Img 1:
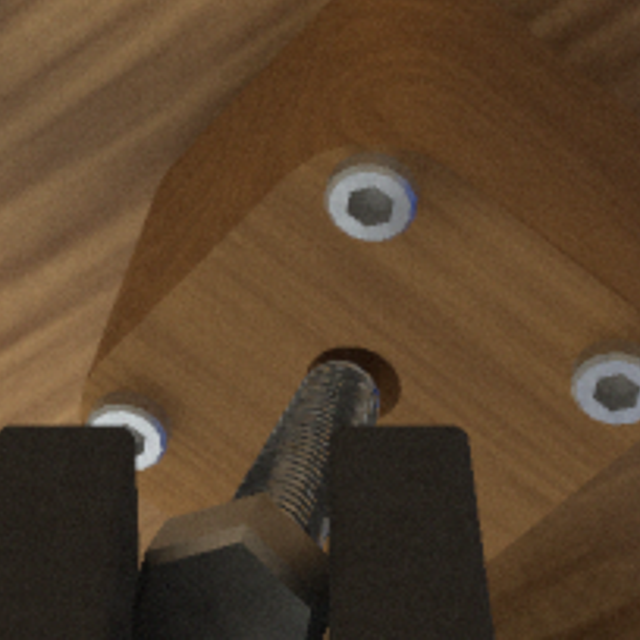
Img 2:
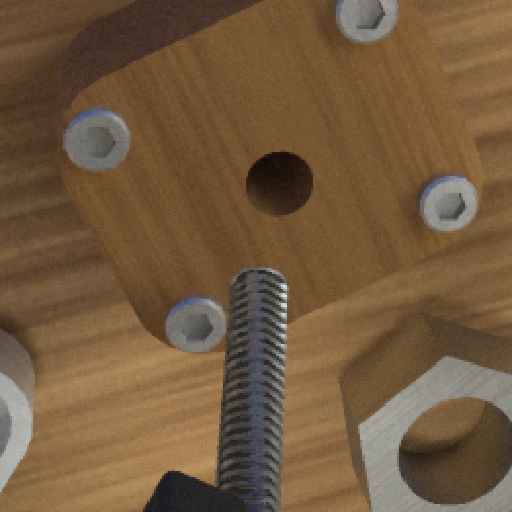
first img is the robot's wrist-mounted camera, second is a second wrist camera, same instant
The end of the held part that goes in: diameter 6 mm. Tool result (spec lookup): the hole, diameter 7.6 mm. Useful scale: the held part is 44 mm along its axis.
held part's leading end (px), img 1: (339, 400)
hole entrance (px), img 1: (352, 385)
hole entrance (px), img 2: (279, 183)
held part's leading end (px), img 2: (259, 283)
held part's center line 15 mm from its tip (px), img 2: (252, 401)
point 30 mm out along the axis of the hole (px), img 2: (333, 298)
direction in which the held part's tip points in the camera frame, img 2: [0.02, -0.66, 0.75]
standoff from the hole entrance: 11.0 mm
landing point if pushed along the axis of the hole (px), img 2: (245, 243)
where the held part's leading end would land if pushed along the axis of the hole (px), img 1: (357, 305)
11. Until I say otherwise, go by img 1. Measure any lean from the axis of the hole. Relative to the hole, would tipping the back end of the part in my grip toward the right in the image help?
Yes
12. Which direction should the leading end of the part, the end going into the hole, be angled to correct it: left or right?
left
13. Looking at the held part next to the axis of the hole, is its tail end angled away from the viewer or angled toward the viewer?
toward
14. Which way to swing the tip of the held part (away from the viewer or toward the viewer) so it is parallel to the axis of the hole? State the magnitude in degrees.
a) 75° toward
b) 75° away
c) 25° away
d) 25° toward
d
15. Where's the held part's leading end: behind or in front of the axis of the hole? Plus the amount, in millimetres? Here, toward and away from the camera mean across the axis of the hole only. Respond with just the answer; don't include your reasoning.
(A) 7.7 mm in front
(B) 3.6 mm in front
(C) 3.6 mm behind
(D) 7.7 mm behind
A
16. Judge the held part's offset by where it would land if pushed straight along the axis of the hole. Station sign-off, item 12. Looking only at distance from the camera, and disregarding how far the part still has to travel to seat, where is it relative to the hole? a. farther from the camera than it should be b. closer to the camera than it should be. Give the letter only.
b
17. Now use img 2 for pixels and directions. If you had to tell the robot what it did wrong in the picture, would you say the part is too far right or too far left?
I'd say it's too far left.
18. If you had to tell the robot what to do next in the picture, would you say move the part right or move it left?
I'd say move it right.
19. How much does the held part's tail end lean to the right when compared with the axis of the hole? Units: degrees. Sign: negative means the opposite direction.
-17
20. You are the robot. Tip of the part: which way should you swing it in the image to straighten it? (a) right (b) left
b
